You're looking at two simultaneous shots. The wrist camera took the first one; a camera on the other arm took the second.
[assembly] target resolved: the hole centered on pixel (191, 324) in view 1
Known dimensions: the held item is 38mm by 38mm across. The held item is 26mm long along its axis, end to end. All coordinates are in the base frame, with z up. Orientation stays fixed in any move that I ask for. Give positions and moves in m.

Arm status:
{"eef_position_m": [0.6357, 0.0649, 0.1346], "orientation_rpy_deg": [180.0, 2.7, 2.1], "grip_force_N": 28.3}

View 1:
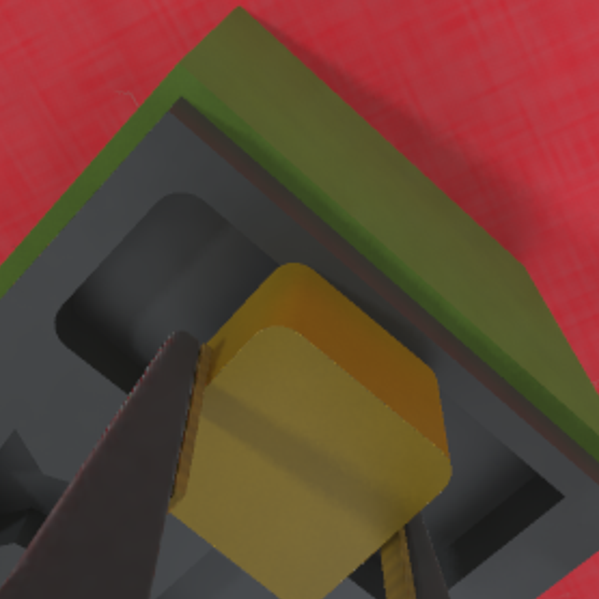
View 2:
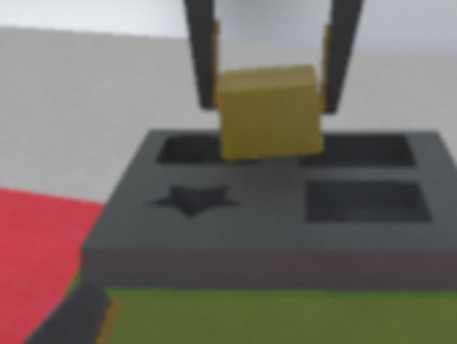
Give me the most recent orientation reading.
[180.0, 2.7, 2.1]

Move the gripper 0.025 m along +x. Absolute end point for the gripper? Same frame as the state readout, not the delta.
[0.6607, 0.0649, 0.1346]

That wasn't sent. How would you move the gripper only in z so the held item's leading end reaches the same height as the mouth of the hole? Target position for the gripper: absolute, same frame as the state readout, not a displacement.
[0.6357, 0.0649, 0.1331]
